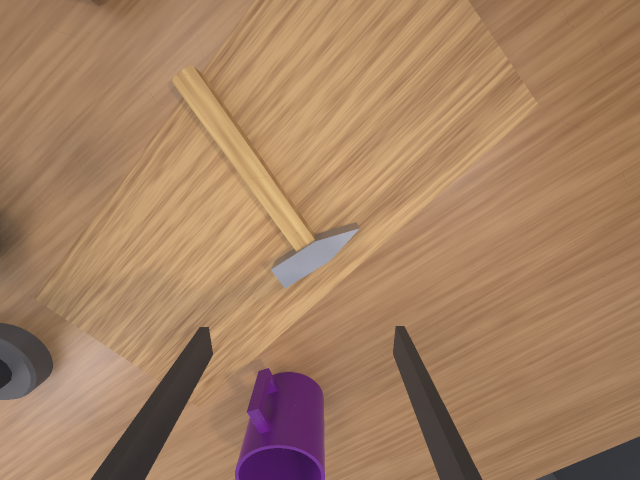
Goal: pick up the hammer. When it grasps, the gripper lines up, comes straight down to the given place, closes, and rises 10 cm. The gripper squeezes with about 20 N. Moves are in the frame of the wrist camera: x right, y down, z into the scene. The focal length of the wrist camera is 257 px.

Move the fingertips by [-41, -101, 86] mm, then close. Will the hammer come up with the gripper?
Yes.
